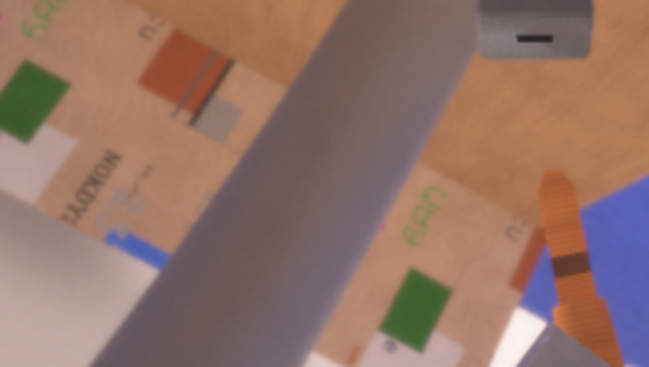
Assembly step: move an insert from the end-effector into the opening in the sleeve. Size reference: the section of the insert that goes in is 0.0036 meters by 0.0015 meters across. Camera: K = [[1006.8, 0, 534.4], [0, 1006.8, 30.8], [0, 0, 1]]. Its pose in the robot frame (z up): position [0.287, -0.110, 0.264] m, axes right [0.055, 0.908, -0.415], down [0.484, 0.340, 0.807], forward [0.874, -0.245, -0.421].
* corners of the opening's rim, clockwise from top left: [516, 34], [553, 34], [553, 42], [516, 42]
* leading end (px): [552, 170]
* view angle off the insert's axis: 77 degrees

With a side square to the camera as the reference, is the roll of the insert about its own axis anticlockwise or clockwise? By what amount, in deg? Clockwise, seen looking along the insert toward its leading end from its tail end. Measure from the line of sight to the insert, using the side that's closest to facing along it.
Unclear from this view: probably between 27 degrees clockwise and 2 degrees anticlockwise. A closer look or another angle would help.

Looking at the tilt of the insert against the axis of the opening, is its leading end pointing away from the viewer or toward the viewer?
toward

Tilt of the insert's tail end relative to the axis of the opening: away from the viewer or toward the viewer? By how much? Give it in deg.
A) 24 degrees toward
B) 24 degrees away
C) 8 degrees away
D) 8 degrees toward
C

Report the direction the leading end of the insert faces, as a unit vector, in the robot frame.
[-0.14, -0.57, -0.81]

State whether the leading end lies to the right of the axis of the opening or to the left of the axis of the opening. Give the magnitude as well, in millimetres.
right, 1.7 mm

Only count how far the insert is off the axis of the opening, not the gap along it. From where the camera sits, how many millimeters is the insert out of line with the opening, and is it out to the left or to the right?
1.7 mm, to the right
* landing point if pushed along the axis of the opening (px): [551, 36]

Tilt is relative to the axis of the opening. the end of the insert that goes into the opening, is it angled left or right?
left

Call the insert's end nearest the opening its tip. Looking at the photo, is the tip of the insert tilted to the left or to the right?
To the left.
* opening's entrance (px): [534, 38]

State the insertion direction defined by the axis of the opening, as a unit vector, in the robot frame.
[0.00, -0.42, -0.91]

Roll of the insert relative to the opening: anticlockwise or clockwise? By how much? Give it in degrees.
Hard to tell from this view: probably between 20 degrees clockwise and 9 degrees anticlockwise. A closer look or another angle would help.

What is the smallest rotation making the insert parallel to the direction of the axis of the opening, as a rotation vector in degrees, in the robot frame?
[10, -7, 3]
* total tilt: 13 degrees
